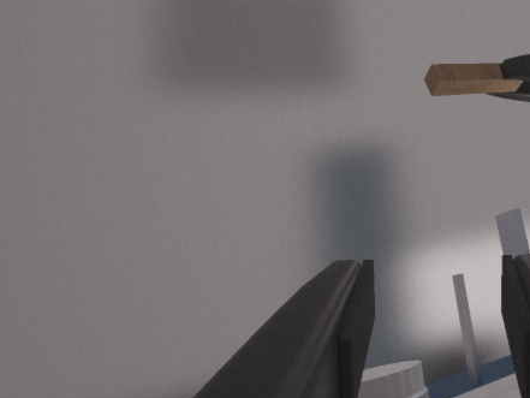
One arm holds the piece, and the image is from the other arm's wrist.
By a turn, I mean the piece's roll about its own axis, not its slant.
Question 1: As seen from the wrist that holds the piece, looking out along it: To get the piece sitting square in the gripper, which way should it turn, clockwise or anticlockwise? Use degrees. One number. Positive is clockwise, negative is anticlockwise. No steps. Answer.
-17

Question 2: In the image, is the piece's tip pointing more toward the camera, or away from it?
Toward
